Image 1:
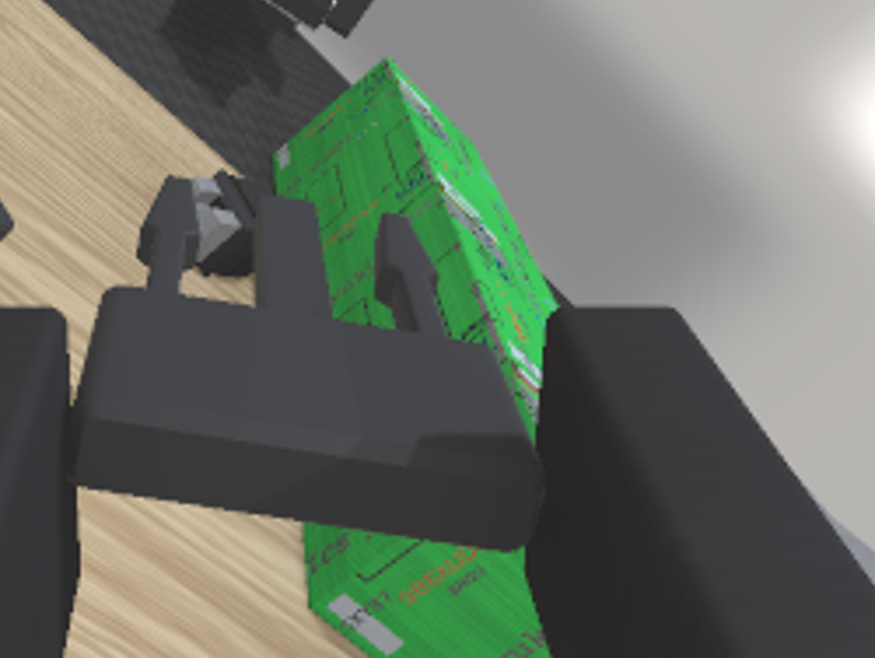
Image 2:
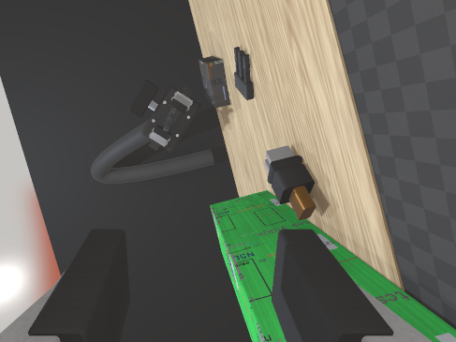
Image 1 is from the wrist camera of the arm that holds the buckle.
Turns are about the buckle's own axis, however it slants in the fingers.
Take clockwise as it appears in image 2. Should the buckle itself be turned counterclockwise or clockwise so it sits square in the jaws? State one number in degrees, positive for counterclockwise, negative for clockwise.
-11
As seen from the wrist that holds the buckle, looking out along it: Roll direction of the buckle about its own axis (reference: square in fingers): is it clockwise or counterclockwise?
clockwise
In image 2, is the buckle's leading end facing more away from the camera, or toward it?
toward
